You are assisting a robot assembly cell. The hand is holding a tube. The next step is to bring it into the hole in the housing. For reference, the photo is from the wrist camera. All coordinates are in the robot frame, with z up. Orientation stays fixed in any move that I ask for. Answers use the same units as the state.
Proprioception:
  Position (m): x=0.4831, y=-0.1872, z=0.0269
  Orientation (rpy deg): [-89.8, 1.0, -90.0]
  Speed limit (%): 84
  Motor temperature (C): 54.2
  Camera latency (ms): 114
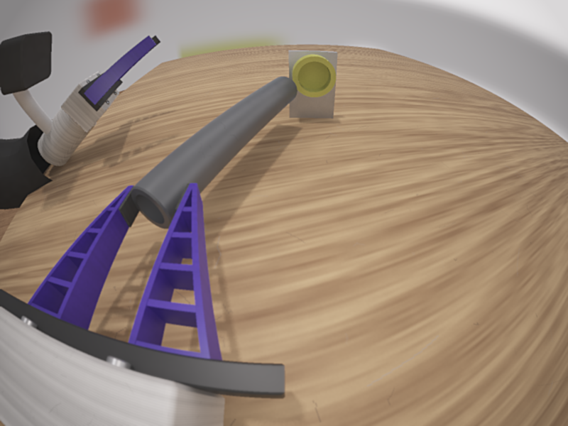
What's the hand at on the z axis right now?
0.0269 m
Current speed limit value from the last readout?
84%
